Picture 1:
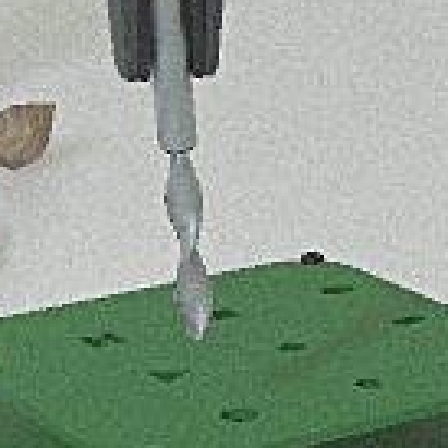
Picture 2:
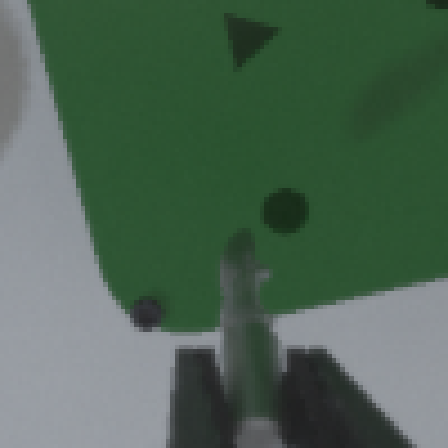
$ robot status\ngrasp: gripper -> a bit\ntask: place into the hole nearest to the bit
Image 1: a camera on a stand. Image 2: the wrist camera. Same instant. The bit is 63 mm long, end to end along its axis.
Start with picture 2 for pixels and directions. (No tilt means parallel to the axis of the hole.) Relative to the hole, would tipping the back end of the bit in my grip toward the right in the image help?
Yes

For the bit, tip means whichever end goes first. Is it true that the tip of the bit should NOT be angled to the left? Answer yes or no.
no

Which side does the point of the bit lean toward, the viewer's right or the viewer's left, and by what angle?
The viewer's right, 2.9°

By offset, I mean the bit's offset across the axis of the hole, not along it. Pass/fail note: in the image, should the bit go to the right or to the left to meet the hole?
To the right

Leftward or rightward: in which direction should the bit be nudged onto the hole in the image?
Rightward
